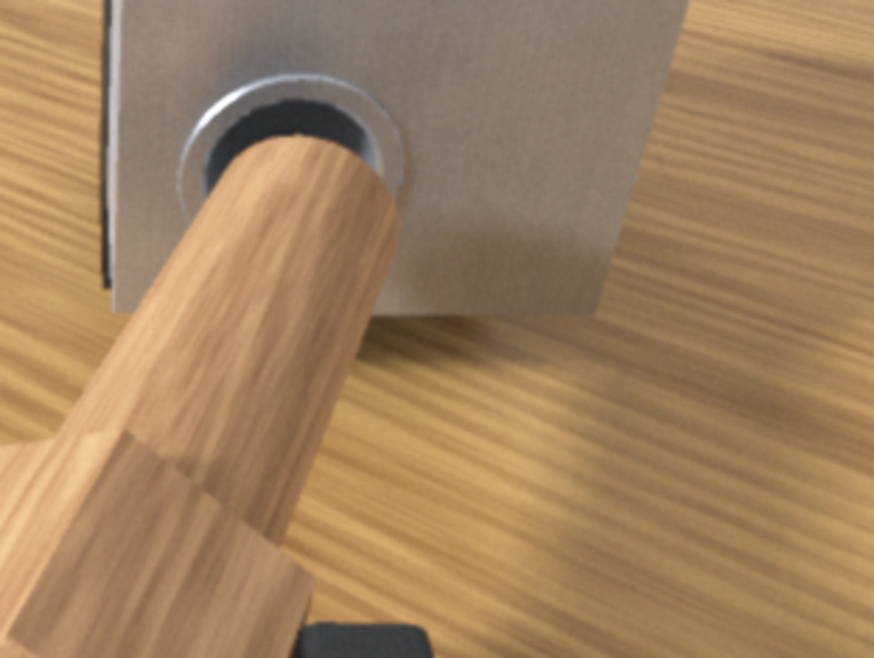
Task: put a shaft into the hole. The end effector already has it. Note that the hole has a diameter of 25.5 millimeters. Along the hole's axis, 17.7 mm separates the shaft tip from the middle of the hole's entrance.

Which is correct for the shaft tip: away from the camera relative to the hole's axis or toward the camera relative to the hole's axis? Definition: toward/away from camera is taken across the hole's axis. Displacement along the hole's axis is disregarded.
Toward
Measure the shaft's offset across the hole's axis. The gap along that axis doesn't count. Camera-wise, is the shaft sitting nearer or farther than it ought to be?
nearer
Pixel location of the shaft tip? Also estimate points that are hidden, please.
[305, 219]
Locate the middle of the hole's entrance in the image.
[290, 179]
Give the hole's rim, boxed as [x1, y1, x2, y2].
[205, 102, 376, 249]
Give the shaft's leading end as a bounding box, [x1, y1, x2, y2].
[216, 136, 399, 296]
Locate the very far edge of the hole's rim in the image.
[310, 246]
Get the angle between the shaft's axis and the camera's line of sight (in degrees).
35
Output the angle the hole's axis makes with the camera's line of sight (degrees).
31
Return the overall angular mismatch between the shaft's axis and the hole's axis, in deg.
24
